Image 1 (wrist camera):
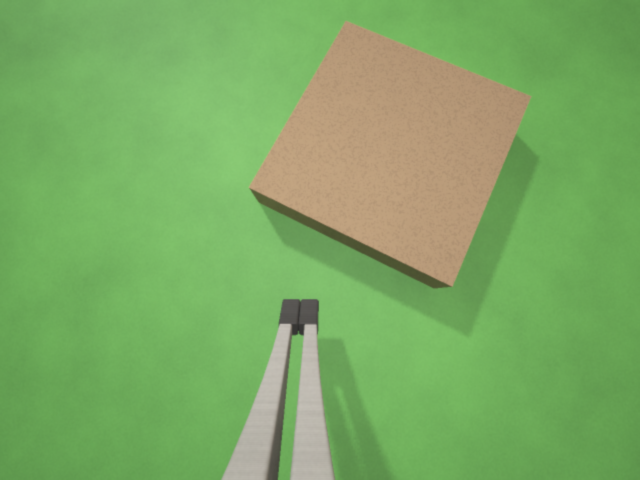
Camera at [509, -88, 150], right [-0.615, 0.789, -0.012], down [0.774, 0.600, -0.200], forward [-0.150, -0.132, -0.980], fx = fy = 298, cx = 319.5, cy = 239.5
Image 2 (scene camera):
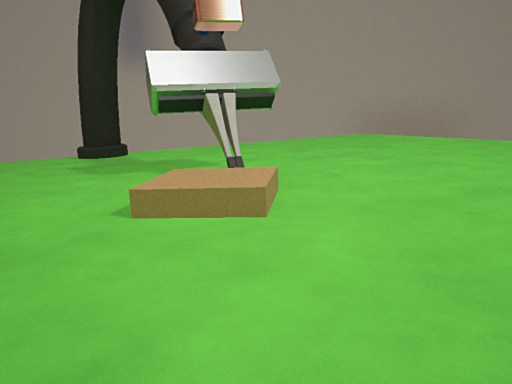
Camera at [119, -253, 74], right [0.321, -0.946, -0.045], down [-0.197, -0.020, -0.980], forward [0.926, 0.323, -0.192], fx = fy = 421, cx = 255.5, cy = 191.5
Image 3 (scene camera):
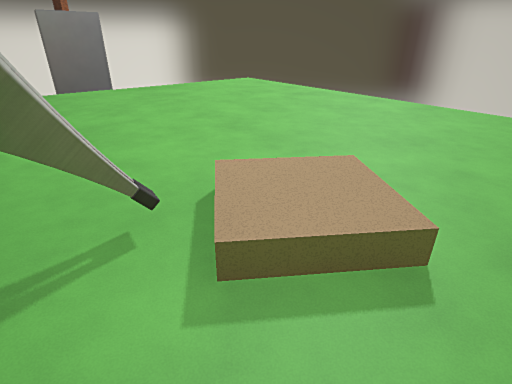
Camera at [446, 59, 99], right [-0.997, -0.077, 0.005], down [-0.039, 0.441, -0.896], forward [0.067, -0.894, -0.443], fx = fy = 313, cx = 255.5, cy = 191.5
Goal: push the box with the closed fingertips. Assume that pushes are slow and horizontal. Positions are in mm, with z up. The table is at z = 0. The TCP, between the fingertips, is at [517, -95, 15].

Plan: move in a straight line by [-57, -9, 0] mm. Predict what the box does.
It slides along with almost no turn.

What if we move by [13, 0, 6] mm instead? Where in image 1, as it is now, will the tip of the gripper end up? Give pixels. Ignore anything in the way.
[280, 329]

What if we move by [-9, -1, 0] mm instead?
[312, 287]

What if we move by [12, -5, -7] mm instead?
[277, 318]
